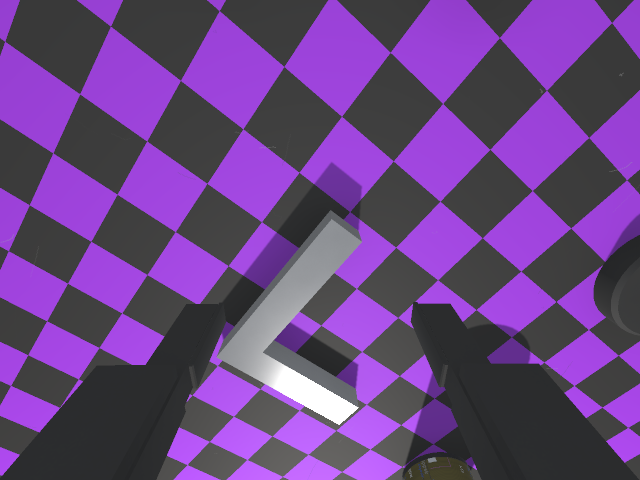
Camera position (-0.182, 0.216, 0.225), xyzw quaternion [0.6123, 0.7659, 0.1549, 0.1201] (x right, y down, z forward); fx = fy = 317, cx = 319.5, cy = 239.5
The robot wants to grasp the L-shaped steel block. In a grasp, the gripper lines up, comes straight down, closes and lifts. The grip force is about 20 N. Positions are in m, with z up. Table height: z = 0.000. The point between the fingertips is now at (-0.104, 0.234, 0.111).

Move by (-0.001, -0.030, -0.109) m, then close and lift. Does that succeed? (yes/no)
no

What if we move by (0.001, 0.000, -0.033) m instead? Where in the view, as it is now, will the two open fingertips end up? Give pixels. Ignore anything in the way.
(241, 276) and (394, 275)

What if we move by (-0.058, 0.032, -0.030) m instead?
(327, 181) and (502, 181)
